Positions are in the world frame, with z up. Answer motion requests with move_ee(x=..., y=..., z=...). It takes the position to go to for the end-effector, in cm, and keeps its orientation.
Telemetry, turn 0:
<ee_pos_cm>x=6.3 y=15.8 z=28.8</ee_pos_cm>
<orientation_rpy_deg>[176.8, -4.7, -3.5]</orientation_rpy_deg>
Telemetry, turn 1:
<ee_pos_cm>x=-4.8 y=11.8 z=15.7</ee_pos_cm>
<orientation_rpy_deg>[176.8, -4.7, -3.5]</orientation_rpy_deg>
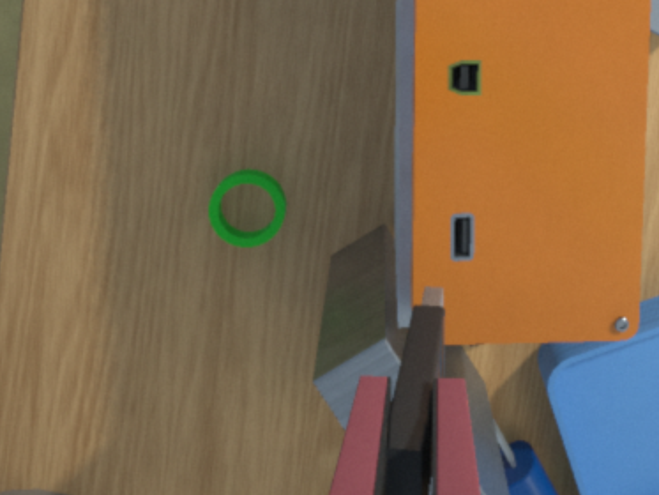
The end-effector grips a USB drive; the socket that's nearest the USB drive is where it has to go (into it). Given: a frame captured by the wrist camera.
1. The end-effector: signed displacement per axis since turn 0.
x=-11.1 y=-4.0 z=-13.1
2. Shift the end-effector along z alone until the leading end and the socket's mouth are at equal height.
move_ee(x=-4.8, y=11.8, z=12.1)
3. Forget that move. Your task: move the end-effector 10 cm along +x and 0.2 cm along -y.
move_ee(x=5.2, y=11.6, z=15.7)
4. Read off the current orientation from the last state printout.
[176.8, -4.7, -3.5]
